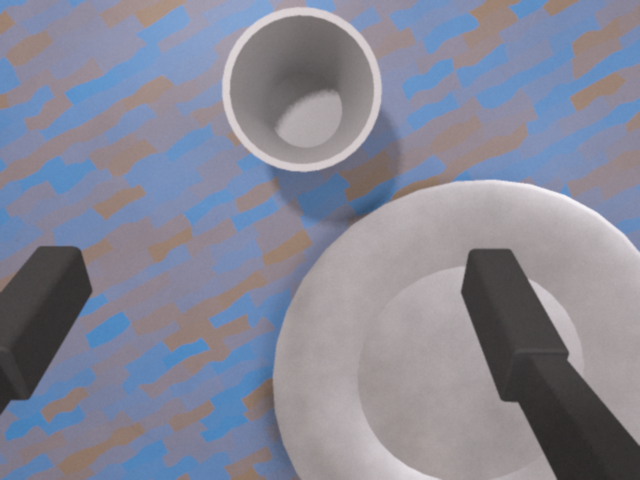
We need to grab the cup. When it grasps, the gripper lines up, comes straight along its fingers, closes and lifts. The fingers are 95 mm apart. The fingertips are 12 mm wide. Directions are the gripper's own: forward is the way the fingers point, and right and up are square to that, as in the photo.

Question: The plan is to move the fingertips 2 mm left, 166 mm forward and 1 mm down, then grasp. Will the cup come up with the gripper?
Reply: Yes.

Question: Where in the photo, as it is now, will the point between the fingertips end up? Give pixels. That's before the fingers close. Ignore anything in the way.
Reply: (295, 85)

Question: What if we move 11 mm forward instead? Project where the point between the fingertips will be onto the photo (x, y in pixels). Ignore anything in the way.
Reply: (279, 245)

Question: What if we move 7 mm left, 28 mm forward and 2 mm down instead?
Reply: (261, 221)

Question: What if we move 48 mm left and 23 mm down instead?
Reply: (106, 338)

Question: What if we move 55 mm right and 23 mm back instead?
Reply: (523, 335)

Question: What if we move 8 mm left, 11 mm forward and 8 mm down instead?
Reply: (250, 270)

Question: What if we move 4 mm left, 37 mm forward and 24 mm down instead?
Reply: (274, 261)

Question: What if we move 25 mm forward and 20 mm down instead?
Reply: (284, 275)
